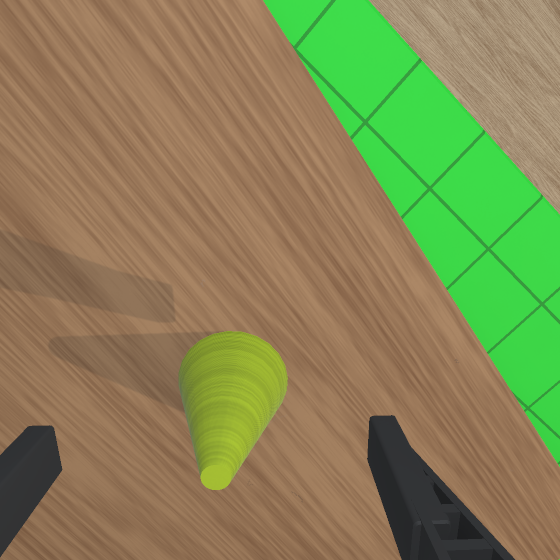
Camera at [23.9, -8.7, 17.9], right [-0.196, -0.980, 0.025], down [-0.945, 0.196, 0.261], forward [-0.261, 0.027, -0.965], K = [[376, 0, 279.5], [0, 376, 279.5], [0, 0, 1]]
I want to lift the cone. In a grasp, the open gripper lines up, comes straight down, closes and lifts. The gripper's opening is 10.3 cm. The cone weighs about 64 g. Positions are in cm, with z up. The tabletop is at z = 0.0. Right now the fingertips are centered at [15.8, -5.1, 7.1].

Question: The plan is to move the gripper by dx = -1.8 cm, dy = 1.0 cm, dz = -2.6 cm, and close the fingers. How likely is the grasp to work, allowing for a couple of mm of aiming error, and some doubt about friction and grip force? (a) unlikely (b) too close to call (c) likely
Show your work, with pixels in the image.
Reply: Open fingertips: [85, 444] and [335, 437]
Their height above the table: 4.5 cm
Way in: clear.
The fingers overlap it by 2.1 cm from their tips.
Width at the pads: 2.5 cm
Once gripped, the pads press on it about 20° from head-on.
Weight: about 64 g
Center of mass: [229, 403], 0.1 cm horizontally from the middle of where it's gripped
The pads can hold that.
Answer: c

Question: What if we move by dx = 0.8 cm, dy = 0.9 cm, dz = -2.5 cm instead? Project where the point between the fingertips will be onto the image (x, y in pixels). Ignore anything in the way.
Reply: [196, 388]

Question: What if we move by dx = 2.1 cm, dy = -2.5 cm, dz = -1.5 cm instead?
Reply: [274, 351]
